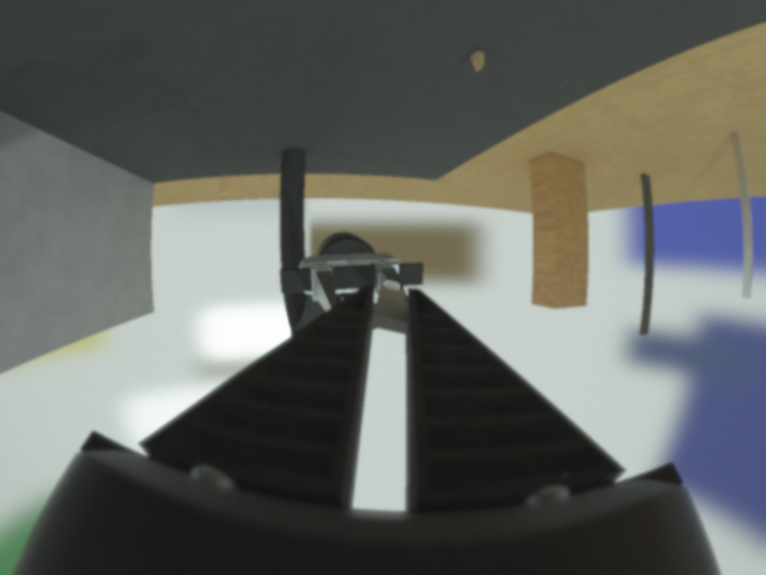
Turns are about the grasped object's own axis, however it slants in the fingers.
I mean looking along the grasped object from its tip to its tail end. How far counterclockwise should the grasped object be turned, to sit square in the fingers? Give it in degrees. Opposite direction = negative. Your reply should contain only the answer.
-11
